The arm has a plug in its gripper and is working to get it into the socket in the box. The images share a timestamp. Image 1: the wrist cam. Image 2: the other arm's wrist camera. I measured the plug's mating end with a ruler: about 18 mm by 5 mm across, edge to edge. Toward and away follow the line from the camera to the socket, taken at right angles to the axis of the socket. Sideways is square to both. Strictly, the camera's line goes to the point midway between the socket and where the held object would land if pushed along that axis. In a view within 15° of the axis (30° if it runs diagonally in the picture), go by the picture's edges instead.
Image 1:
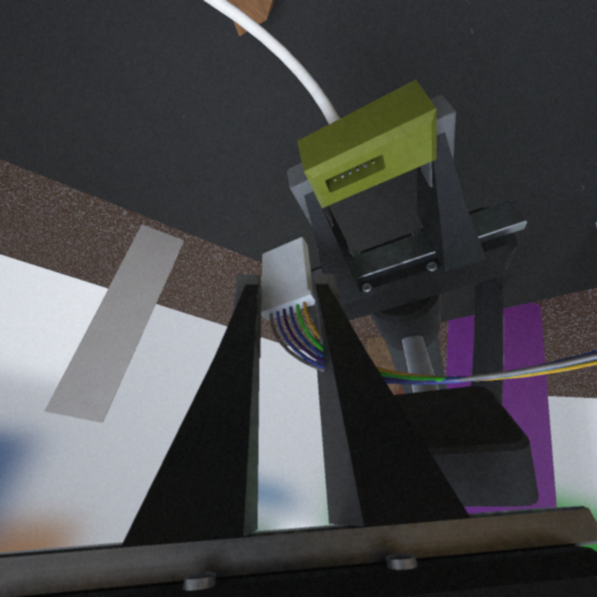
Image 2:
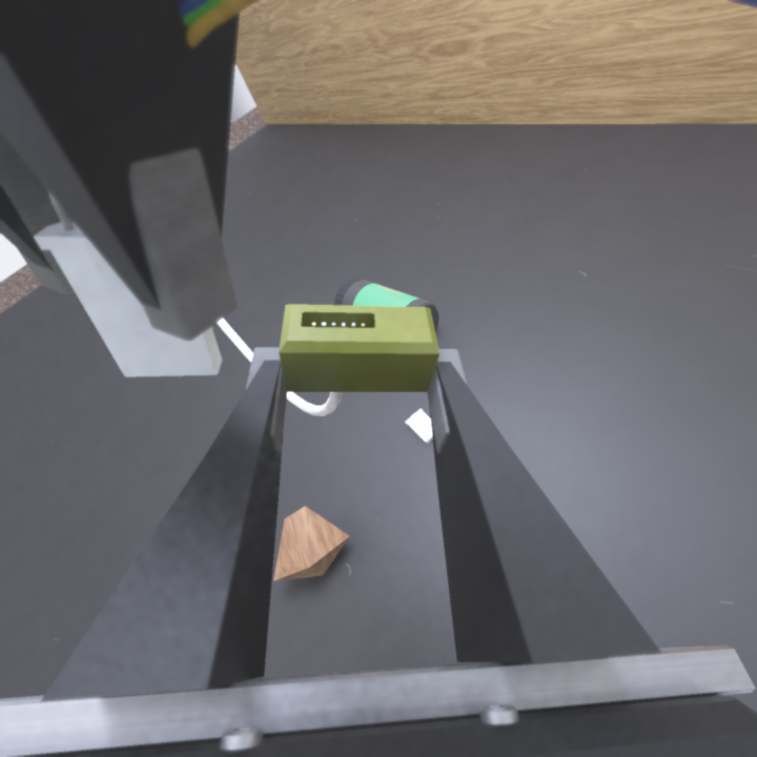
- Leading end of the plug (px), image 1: (284, 249)
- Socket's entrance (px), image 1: (354, 174)
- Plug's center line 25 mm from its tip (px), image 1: (287, 299)
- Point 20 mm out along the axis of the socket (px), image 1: (371, 220)
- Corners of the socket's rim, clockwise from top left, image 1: (324, 180), (382, 153), (385, 168), (329, 193)
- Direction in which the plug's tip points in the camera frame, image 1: [-0.06, -0.79, 0.61]
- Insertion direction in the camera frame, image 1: [-0.13, -0.86, 0.50]
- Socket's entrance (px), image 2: (338, 319)
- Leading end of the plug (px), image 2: (175, 368)
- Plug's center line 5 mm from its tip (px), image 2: (167, 350)
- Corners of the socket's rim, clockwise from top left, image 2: (302, 311), (374, 313), (375, 328), (300, 327)
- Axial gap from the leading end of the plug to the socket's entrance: 2 mm
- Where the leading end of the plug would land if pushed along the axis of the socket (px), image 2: (179, 374)
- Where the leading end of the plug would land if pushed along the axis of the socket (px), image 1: (284, 245)
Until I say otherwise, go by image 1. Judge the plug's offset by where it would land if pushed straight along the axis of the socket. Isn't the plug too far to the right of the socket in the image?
No
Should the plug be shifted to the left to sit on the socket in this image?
No
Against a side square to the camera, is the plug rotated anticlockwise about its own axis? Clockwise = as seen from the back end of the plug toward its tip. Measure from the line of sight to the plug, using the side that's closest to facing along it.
Yes
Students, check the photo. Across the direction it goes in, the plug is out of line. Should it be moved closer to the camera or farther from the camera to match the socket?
Closer
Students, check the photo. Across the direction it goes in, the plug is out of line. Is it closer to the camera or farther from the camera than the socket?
Farther
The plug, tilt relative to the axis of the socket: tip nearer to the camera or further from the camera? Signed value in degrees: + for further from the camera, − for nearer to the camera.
8
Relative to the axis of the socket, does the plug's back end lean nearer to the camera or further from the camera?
Nearer
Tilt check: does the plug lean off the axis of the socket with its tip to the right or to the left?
Right
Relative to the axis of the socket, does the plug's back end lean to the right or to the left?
Left
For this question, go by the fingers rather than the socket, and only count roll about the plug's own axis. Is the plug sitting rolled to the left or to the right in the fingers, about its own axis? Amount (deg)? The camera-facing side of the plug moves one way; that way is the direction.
Left, 30 degrees
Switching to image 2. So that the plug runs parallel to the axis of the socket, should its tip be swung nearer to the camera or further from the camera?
Further
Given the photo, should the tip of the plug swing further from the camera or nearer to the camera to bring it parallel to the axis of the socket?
Further
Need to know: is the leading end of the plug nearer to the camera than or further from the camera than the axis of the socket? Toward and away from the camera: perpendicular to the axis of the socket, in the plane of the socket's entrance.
Nearer
